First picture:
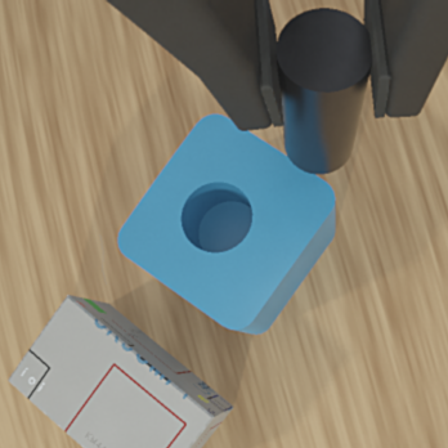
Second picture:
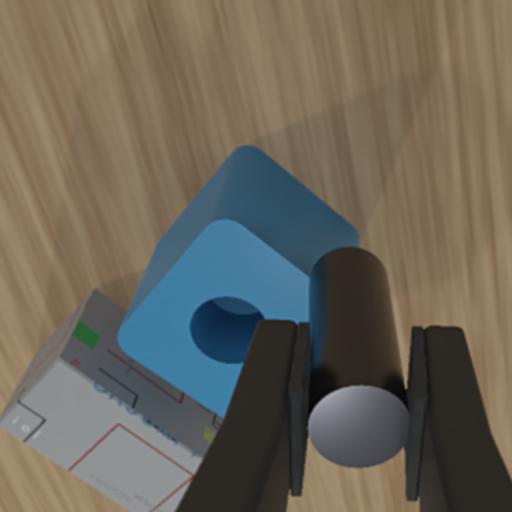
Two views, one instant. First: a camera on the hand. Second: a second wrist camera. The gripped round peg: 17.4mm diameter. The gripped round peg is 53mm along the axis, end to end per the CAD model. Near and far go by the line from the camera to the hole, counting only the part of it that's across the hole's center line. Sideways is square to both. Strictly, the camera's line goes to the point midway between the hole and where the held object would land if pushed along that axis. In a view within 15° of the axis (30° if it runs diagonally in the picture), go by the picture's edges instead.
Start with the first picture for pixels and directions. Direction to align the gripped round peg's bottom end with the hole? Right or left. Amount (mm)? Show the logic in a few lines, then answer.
Tip at x=318, y=141, hole at x=216, y=217
Gap along the axis ≈ 4.4 mm
Pushed straight in, it lands at x=319, y=146
Its miss has a component of 121.8 px right
Scale that way ≈ 3.94 px/mm
Offset = 121.8 / 3.94 = 30.9 mm
Answer: Left, 30.9 mm

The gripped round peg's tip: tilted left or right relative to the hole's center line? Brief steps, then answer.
Tip at x=318, y=141
50 mm back along its center line: x=324, y=55
If it were straight, that would be at x=312, y=61
The difference has a component of 13.9 px right
At about 5.49 px/mm, that's 13.9 / 5.49 = 2.5 mm
Its back end leans asin(2.5 / 50) = 3° that way, so its tip points left
Answer: Left

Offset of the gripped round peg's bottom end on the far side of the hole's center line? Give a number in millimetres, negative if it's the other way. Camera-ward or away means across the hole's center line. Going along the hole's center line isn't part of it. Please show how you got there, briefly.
The first picture: tip at x=318, y=141, hole at x=216, y=217
The second picture: tip at x=348, y=283, hole at x=229, y=331
Let g be the gap along the axis, d the offset away from the first picture's camera, and s the offset to the right in the first picture
s ≈ 30.9 mm
In the first picture it looks -2.2 mm out along the axis: 0.26 g + 0.91 d - 0.33 s = -2.2
In the second picture it looks -16.3 mm out along the axis: 0.54 g - 0.72 d - 0.43 s = -16.3
Solving: g = 4.4 mm, d = 7.5 mm
Answer: 7.5
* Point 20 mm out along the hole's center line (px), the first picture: x=201, y=200
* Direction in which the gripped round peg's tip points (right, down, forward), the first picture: [-0.01, -0.02, 1.00]
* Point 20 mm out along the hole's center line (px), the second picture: x=217, y=380
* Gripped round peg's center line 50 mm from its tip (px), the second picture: x=358, y=418
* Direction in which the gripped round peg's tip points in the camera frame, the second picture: [-0.03, -0.57, 0.82]
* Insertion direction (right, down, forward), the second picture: [0.01, -0.59, 0.81]
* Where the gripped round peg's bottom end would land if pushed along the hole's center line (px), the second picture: x=348, y=273
